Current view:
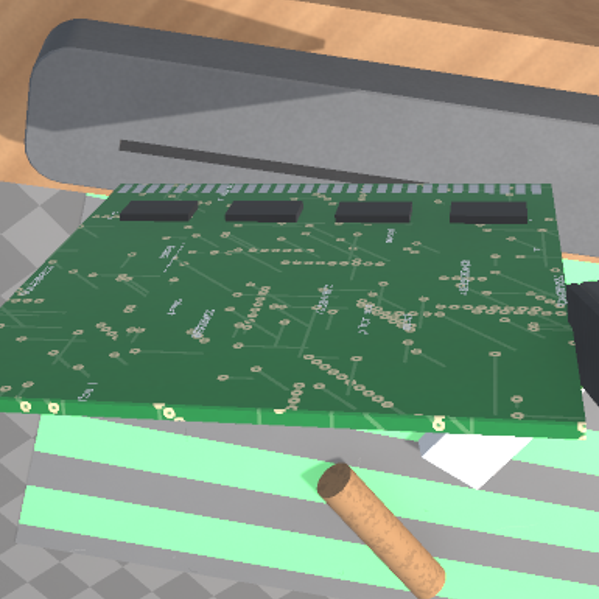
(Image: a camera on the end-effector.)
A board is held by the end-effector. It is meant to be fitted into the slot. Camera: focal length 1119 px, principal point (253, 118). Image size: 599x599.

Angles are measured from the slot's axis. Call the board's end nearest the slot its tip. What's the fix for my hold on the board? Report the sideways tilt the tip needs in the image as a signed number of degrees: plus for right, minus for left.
-10.7°

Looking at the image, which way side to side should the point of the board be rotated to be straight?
Left

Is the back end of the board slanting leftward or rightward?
It slants leftward.

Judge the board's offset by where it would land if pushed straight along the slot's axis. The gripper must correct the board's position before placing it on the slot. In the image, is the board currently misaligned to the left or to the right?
To the right

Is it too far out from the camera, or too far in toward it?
Too far in toward the camera, 9.2 mm.

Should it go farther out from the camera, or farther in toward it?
Farther out from the camera, 9.2 mm.

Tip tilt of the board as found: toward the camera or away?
As found, the tip is tilted 11.1° away from the camera.

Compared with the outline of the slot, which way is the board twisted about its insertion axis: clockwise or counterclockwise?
It's twisted counterclockwise.
